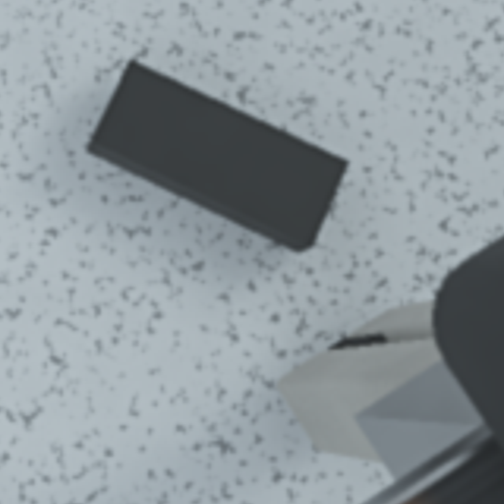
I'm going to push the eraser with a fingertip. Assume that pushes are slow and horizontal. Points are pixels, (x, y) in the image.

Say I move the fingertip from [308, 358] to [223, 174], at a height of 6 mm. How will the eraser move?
It slides, and turns counterclockwise by about 25° (seen from above).
